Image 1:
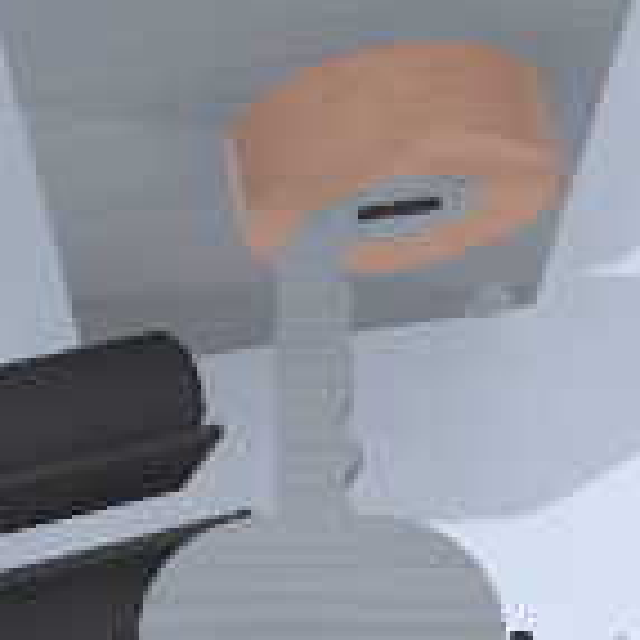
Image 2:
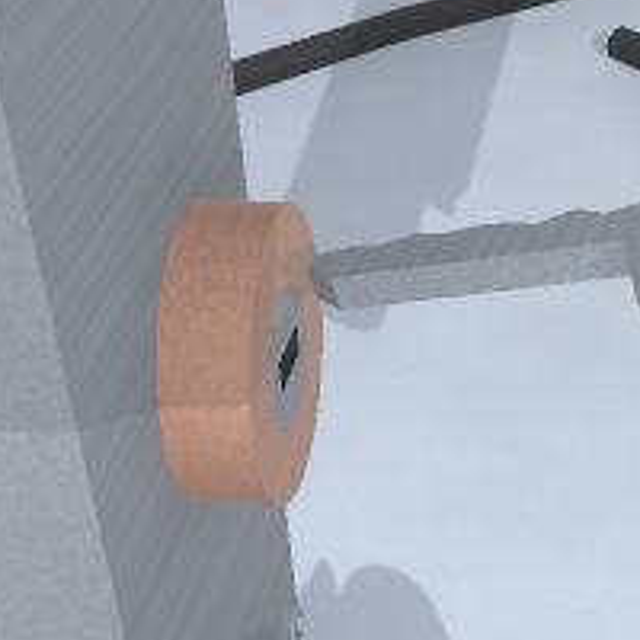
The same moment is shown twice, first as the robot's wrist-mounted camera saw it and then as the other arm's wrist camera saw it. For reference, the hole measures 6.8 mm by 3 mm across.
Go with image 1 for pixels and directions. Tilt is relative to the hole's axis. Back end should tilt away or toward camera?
away
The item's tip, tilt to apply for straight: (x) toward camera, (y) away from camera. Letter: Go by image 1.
x
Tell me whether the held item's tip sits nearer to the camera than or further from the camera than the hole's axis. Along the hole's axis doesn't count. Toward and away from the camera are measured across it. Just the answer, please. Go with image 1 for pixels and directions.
nearer
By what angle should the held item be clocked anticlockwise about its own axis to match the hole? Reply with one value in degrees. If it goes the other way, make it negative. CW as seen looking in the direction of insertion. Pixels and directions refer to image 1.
0
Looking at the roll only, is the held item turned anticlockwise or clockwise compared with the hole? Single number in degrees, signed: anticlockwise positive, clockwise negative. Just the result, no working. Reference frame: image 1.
0
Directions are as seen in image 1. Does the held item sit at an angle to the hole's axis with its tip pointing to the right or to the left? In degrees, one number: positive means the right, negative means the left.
8
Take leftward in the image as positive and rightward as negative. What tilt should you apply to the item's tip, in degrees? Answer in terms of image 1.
8°
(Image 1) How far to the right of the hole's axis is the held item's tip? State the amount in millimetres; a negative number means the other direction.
-5.9
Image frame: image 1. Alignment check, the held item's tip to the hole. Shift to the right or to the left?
right
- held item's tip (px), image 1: (322, 220)
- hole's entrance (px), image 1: (399, 208)
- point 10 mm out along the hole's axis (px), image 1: (420, 326)
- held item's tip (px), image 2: (316, 277)
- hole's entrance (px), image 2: (289, 358)
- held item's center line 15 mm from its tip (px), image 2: (496, 253)
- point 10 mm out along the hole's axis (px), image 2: (403, 364)
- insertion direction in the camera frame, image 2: [-0.98, -0.09, 0.15]
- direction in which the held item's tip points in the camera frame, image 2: [-0.90, -0.01, 0.44]
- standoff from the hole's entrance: 5.1 mm
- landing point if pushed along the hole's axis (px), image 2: (252, 274)
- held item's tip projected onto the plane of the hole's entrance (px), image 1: (310, 157)
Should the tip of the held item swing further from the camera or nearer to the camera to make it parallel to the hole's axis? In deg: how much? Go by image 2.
16 degrees nearer
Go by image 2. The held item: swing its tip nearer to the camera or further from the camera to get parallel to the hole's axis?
nearer
